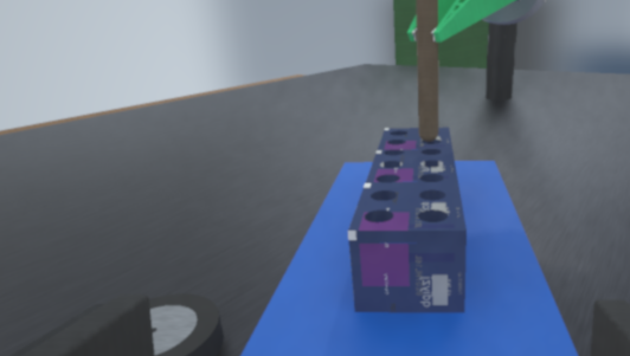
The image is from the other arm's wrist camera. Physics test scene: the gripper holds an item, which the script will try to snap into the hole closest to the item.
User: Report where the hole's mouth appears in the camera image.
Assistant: x=431, y=151
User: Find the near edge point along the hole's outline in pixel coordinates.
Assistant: x=431, y=154
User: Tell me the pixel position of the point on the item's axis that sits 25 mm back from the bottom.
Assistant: x=428, y=102
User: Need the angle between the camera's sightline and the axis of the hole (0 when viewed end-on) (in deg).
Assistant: 73°
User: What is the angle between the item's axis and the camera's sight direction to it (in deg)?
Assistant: 74°
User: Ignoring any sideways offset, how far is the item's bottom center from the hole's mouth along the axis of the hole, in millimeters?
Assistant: 7.9 mm
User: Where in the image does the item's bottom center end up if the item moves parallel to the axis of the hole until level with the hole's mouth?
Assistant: x=428, y=152
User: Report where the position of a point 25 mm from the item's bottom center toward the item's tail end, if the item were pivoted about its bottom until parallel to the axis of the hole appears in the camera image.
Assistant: x=428, y=102
